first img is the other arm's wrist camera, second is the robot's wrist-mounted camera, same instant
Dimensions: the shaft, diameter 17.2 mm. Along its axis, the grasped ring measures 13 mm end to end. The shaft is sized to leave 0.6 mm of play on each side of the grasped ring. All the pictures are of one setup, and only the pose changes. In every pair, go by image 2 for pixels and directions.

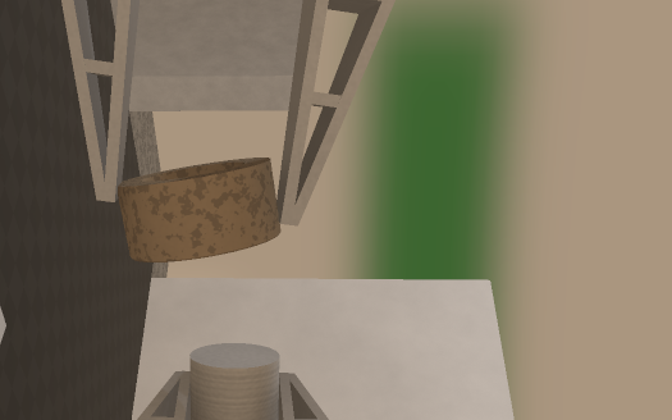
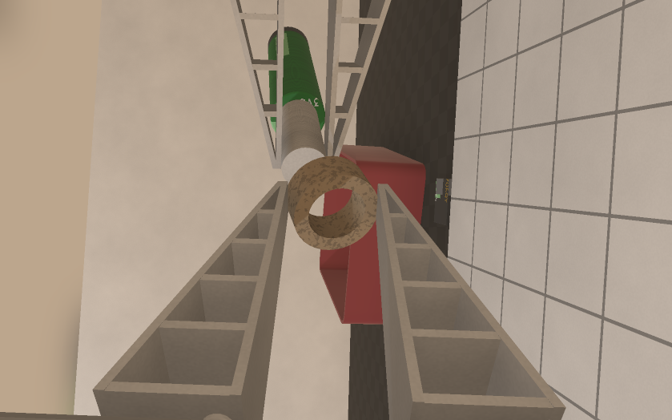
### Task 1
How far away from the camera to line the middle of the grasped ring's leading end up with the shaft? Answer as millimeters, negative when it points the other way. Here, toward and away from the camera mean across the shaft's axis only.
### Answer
2
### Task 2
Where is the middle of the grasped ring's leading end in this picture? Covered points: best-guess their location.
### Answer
(326, 192)

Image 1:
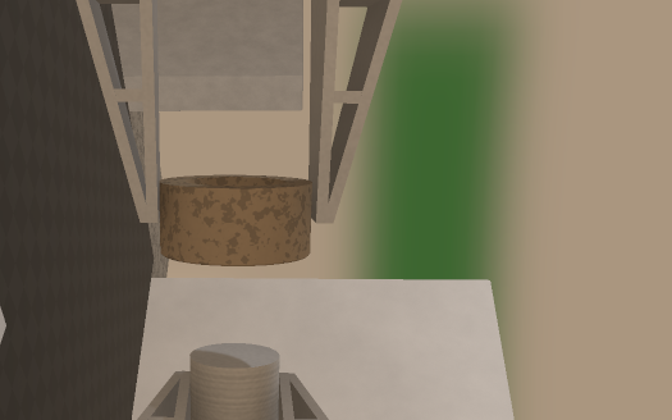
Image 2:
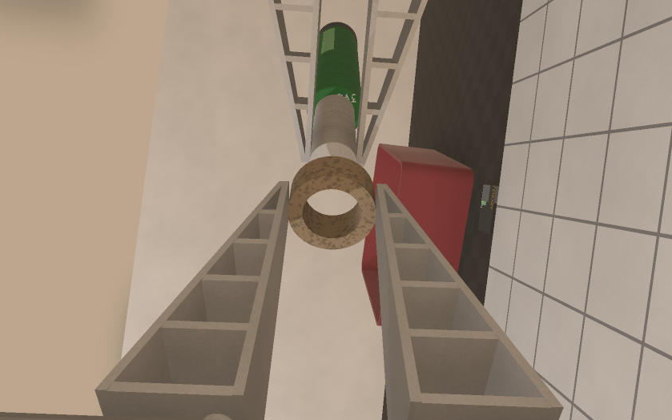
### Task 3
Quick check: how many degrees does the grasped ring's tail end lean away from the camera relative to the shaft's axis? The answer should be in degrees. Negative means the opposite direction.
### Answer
0
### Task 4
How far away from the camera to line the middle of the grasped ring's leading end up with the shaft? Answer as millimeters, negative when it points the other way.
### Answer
0
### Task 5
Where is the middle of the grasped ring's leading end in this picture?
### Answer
(332, 192)

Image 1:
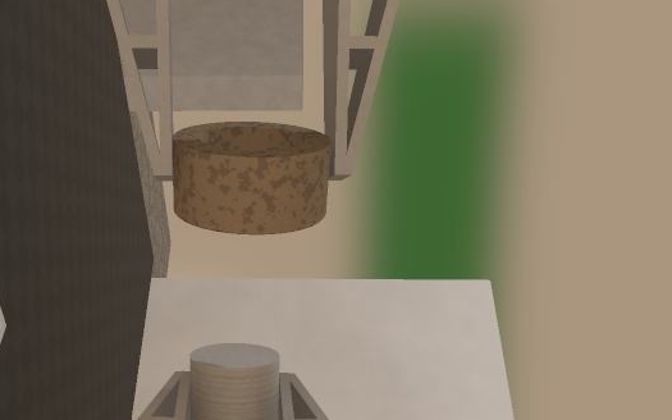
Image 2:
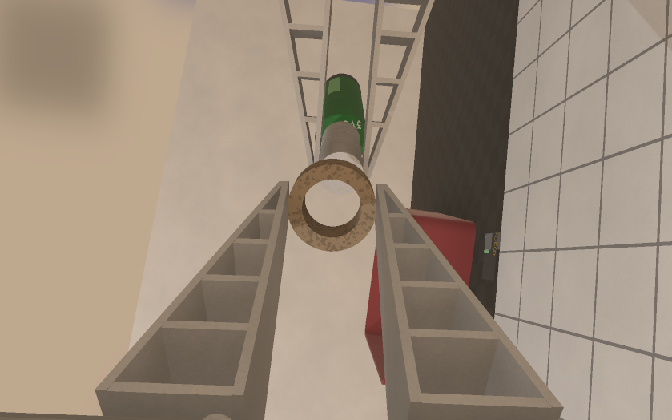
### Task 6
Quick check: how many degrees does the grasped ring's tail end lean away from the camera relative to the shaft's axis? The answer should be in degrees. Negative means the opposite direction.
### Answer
-10
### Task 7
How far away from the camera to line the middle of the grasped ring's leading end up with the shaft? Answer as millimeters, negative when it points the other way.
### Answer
1
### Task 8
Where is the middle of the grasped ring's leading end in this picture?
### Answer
(332, 199)

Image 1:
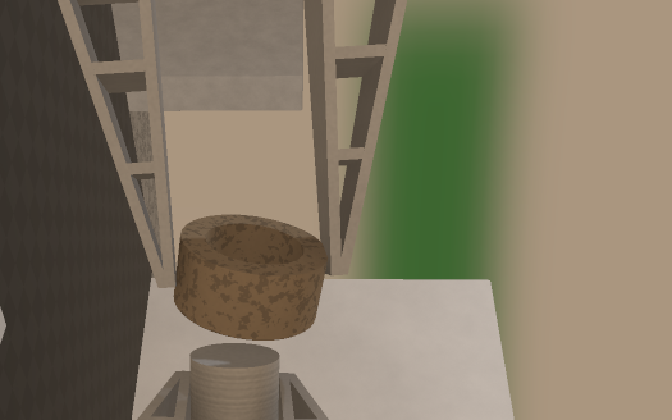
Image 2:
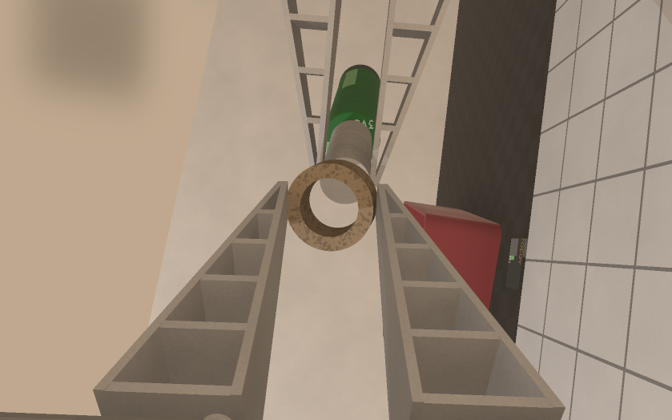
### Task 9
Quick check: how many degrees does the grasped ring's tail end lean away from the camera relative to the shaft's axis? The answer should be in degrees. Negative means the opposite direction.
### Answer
-13
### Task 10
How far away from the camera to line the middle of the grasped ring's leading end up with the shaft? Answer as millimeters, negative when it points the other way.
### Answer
-4
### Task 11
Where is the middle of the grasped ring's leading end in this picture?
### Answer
(336, 200)

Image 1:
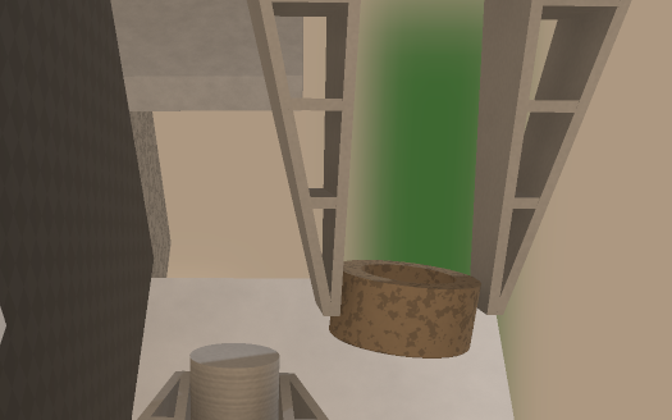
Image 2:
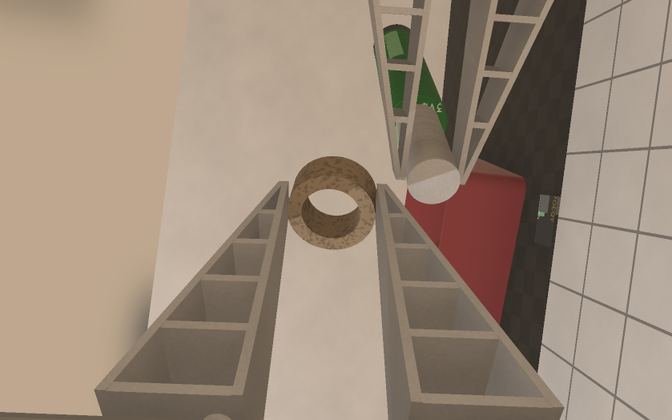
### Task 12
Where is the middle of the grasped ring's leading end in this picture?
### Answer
(334, 192)
